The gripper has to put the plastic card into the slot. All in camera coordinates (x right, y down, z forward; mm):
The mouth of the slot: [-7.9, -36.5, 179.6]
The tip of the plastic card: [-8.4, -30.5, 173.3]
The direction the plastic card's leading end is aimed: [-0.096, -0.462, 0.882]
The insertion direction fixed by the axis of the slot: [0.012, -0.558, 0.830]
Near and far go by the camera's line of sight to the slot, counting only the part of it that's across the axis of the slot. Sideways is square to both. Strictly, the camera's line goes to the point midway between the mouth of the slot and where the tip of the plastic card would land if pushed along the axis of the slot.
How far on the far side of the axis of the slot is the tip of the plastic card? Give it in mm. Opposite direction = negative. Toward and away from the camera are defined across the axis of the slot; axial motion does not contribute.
1.5
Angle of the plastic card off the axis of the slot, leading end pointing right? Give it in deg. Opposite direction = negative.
-5
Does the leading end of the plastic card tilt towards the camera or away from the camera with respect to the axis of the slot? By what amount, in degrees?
7 degrees away
